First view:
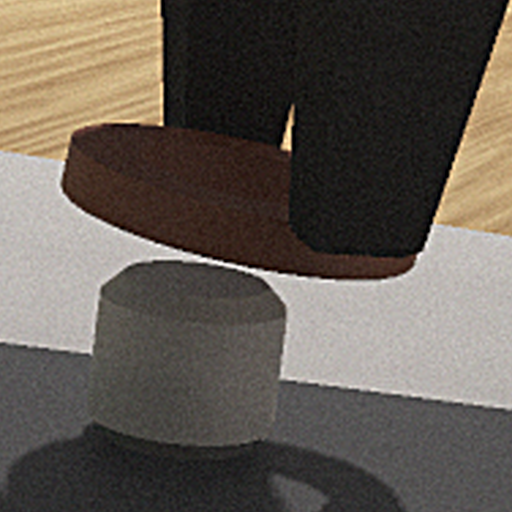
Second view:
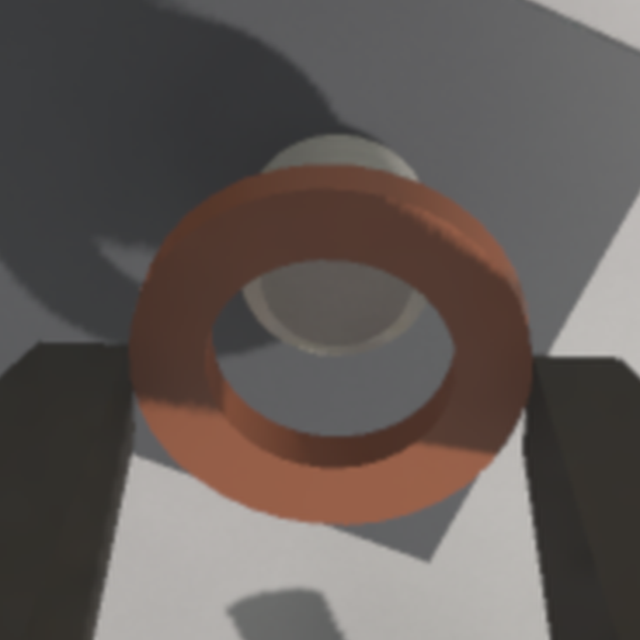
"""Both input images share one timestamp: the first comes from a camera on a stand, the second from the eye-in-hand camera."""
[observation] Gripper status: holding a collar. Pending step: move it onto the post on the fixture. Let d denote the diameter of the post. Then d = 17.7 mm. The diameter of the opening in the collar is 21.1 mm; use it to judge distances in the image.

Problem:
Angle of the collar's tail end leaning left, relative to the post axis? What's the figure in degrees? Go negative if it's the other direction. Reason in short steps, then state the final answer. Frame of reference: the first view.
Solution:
Leading end at [238, 224]
10 mm back along its center line: [262, 121]
If it were straight, that would be at [251, 119]
The difference has a component of 11.4 px right
At about 10.77 px/mm, that's 11.4 / 10.77 = 1.1 mm
Its tail end leans asin(1.1 / 10) = 6° that way, so its leading end points left
Answer: -6
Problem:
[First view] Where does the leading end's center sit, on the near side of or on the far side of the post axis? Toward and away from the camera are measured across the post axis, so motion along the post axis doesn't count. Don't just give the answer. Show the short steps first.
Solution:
The first view: leading end at [238, 224], post at [196, 278]
The second view: leading end at [333, 338], post at [336, 278]
Let g be the gap along the axis, d the offset away from the first view's camera, and s the offset to the right in the first view
s ≈ 3.2 mm
In the first view it looks 5.4 mm out along the axis: 0.97 g + 0.23 d = 5.4
In the second view it looks -0.2 mm across the axis (right is positive): 0.95 d - 0.31 s = -0.2
Solving: g = 5.4 mm, d = 0.8 mm
Answer: Far side
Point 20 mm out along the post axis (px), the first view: [222, 67]
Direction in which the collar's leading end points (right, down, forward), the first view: [-0.24, 0.96, 0.11]
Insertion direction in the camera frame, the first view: [-0.13, 0.98, 0.12]
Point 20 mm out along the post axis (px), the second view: [334, 385]
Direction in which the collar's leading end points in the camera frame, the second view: [0.02, -0.54, 0.84]
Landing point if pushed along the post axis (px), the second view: [333, 311]
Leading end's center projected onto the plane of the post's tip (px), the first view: [231, 280]
